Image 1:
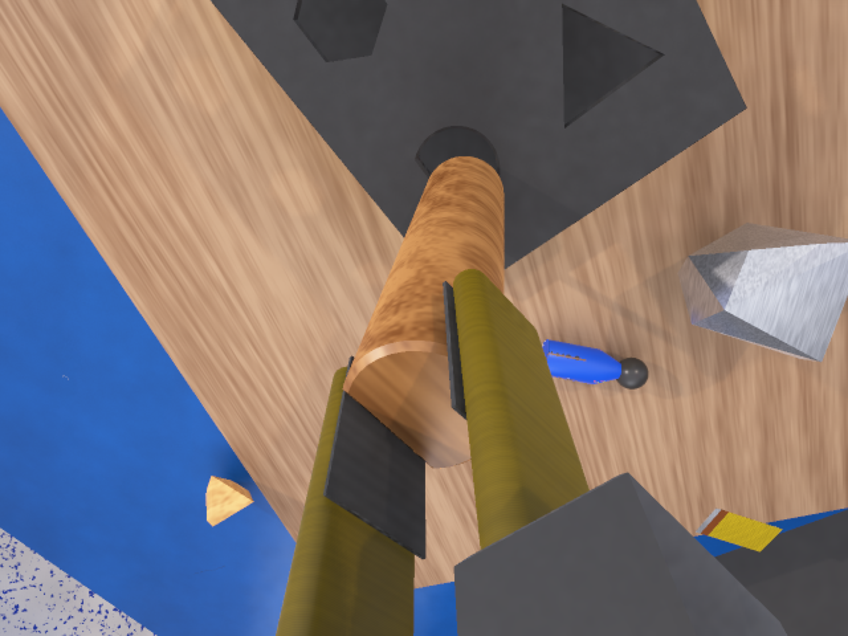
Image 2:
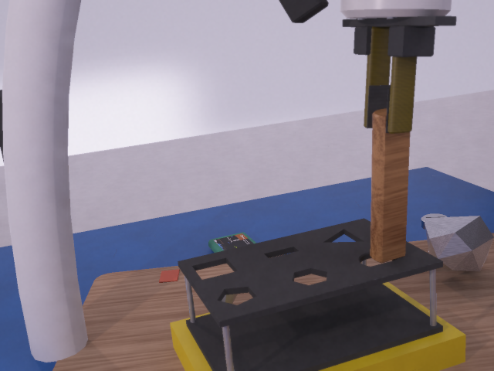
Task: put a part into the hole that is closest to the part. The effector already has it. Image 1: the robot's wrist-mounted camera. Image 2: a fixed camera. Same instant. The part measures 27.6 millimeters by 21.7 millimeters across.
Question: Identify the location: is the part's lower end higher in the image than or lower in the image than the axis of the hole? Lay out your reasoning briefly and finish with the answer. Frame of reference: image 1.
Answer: Leading end at (464, 195), hole at (456, 171)
Gap along the axis ≈ 1.2 mm
Pushed straight in, it lands at (464, 194)
Its miss has a component of 22.5 px down in the image
Scale that way ≈ 2.88 px/mm
Offset = 22.5 / 2.88 = 7.8 mm
So: Lower

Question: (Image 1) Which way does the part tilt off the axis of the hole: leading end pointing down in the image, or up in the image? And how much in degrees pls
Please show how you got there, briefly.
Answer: Leading end at (464, 195)
50 mm back along its center line: (453, 251)
If it were straight, that would be at (464, 242)
The difference has a component of 9.4 px down in the image
At about 3.5 px/mm, that's 9.4 / 3.5 = 2.7 mm
Its tail end leans asin(2.7 / 50) = 3° that way, so its leading end points up in the image
So: 3 degrees up

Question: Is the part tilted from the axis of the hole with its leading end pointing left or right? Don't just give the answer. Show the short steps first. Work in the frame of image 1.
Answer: Leading end at (464, 195)
50 mm back along its center line: (453, 251)
If it were straight, that would be at (464, 242)
The difference has a component of 10.8 px left
At about 3.67 px/mm, that's 10.8 / 3.67 = 2.9 mm
Its tail end leans asin(2.9 / 50) = 3° that way, so its leading end points right
So: Right

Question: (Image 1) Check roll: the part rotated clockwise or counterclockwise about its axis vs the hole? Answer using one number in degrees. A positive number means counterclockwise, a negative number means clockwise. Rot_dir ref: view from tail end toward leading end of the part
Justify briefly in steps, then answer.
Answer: Across its leading end, its midline runs from (441, 167) to (487, 221)
Matched to the hole, that would run from (443, 166) to (485, 223)
So it's rolled about 4° counterclockwise
So: 4

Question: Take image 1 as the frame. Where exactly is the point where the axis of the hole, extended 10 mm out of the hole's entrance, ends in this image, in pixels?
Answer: (456, 178)

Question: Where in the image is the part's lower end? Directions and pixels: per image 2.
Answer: (387, 256)

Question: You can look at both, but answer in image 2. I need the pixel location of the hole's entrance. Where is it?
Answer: (377, 259)

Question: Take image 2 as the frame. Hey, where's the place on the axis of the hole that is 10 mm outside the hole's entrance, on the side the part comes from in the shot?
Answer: (377, 247)

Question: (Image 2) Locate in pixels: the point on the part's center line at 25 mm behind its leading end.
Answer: (388, 228)

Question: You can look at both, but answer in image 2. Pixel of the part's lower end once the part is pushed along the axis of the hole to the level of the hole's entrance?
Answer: (387, 257)

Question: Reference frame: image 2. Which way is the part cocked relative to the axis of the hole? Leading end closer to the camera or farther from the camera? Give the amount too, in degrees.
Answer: 4 degrees farther

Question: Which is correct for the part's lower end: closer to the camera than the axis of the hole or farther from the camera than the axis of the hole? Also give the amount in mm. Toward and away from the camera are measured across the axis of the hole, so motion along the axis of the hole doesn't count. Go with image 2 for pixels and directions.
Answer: 2.3 mm farther

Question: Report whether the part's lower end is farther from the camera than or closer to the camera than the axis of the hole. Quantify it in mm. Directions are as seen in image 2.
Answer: 2.3 mm farther
